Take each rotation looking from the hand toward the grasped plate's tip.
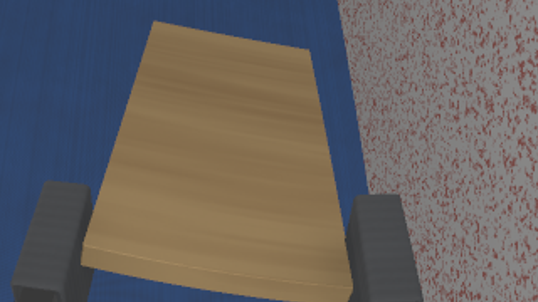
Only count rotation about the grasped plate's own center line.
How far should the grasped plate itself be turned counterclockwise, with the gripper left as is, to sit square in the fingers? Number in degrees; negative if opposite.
+9.5
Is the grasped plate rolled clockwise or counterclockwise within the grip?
Clockwise
